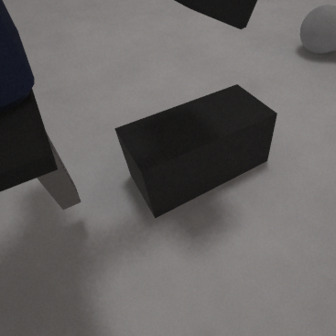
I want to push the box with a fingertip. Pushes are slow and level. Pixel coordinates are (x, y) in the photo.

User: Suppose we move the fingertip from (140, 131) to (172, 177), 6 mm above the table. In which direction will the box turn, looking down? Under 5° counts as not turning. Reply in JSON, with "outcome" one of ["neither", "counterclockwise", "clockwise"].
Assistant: {"outcome": "counterclockwise"}
